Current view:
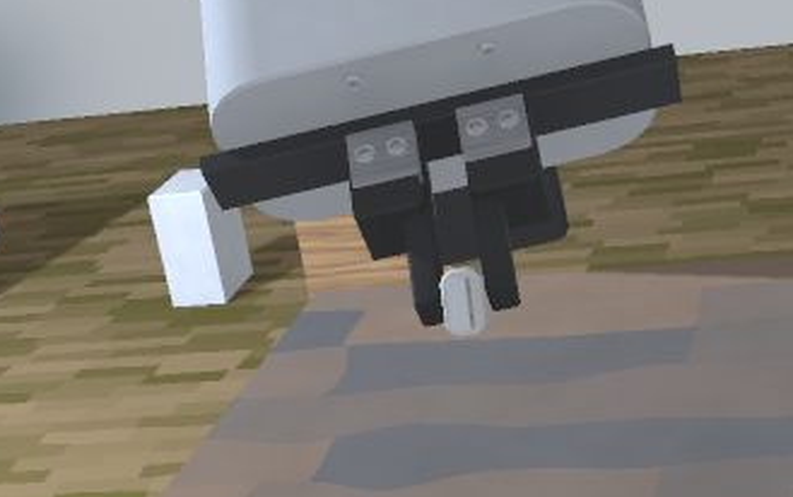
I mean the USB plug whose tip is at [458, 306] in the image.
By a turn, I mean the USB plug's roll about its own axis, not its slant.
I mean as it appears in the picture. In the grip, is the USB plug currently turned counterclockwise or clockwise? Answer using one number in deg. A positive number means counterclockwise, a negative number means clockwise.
-5.7
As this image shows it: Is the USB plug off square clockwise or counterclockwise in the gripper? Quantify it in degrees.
clockwise, 5.7°
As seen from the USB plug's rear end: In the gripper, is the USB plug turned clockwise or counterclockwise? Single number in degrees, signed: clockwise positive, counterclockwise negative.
-5.7
